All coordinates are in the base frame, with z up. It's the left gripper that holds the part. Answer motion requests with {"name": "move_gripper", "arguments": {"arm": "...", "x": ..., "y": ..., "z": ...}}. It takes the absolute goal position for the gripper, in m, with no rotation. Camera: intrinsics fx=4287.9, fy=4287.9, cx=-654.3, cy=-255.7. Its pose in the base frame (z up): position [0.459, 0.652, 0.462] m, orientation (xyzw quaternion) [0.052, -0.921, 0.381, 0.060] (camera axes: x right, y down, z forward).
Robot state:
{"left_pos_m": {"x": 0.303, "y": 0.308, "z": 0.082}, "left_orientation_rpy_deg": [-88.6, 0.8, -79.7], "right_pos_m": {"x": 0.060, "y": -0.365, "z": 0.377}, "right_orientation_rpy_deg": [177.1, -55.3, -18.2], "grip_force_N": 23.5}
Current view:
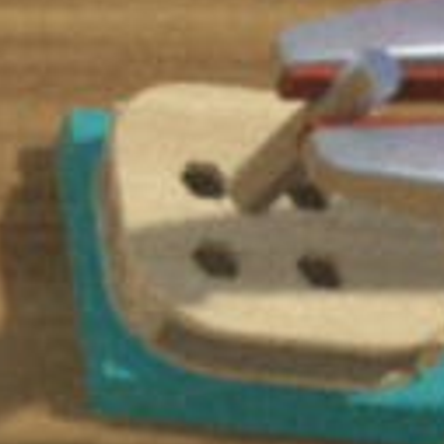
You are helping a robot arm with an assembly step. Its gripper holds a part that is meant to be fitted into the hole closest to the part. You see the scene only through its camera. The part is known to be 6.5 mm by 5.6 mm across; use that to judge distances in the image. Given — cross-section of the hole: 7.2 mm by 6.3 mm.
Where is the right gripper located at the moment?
{"x": 0.060, "y": -0.365, "z": 0.377}
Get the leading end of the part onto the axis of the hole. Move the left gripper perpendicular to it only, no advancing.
{"name": "move_gripper", "arguments": {"arm": "left", "x": 0.301, "y": 0.304, "z": 0.082}}
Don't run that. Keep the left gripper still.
{"name": "move_gripper", "arguments": {"arm": "left", "x": 0.303, "y": 0.308, "z": 0.082}}
